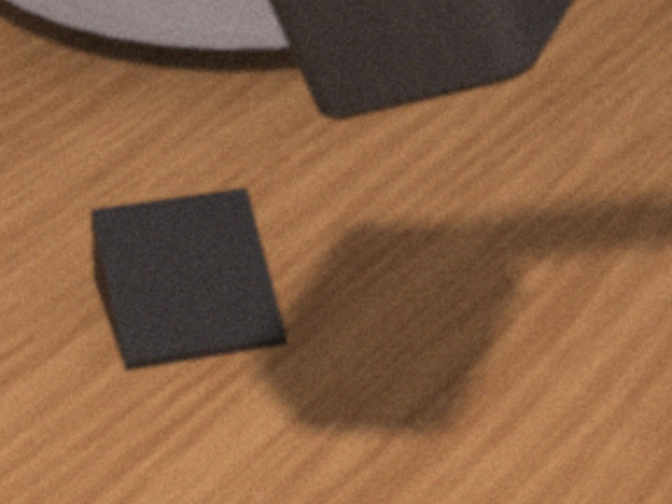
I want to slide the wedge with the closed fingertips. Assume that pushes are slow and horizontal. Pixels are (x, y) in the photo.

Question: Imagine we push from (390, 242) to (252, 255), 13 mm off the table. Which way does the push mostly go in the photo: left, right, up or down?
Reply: left

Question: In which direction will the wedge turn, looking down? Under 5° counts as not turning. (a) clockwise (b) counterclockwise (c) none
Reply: c
